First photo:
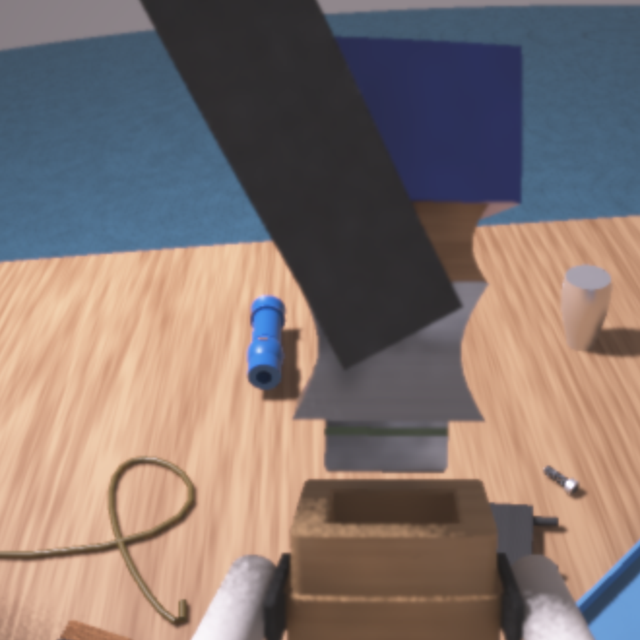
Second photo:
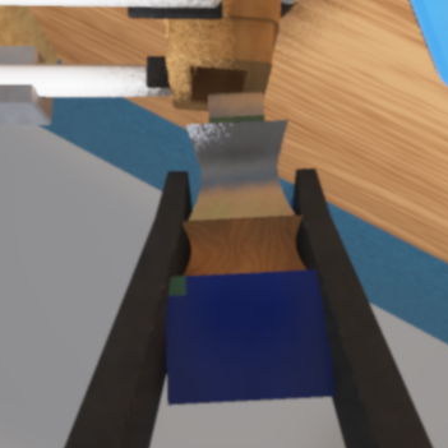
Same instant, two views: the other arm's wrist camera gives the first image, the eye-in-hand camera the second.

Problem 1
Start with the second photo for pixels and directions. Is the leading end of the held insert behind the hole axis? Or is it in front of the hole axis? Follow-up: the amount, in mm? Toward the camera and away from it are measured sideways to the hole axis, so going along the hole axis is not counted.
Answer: 1.9 mm in front

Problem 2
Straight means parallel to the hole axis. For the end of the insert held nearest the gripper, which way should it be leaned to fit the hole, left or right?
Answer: left

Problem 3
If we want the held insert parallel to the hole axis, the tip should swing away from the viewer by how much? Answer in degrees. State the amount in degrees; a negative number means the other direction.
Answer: 1

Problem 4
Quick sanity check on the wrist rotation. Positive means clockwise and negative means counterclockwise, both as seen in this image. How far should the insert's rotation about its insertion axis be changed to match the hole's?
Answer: 4°

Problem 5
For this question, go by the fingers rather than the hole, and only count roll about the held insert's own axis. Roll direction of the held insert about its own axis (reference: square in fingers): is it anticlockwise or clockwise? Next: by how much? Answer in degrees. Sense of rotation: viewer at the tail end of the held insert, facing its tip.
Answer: 0°
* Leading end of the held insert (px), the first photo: (383, 463)
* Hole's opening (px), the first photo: (393, 505)
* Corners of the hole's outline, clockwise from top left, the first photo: (333, 490), (453, 490), (460, 522), (327, 522)
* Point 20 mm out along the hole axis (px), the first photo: (393, 404)
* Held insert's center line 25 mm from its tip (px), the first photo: (386, 334)
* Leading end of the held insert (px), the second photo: (236, 107)
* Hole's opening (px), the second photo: (217, 88)
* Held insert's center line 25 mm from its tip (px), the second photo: (240, 191)
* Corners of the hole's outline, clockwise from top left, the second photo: (189, 66), (247, 71), (242, 106), (192, 102)
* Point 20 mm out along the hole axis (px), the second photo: (213, 152)
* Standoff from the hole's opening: 6.4 mm
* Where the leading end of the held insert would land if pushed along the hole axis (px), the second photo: (237, 87)
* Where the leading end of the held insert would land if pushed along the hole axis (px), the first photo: (383, 494)
